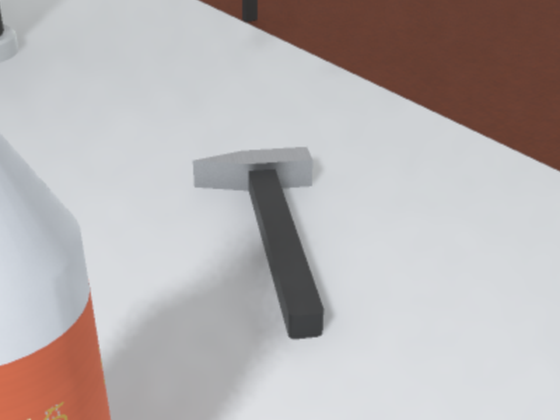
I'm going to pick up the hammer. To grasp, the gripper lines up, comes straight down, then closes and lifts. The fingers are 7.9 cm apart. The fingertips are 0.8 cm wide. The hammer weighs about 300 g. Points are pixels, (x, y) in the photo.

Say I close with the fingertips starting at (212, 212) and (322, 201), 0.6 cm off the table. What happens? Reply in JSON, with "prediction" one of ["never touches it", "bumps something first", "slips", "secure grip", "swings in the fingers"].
{"prediction": "secure grip"}
